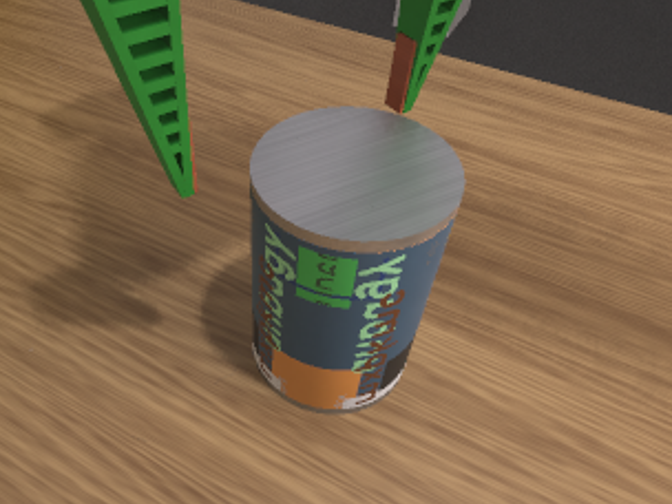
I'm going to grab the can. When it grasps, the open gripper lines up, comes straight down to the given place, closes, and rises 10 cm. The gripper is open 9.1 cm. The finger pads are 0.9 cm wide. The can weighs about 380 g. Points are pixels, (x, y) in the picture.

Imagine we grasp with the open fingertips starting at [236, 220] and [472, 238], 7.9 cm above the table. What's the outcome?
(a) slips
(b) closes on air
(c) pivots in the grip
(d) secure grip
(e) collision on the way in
d
